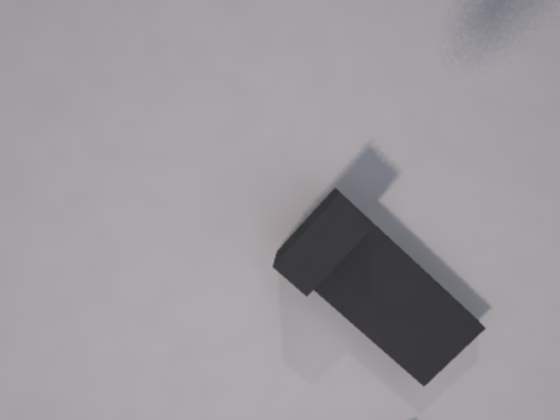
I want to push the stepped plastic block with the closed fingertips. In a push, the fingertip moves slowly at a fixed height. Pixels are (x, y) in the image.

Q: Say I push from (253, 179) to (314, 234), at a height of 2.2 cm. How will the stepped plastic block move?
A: It slides along with almost no turn.
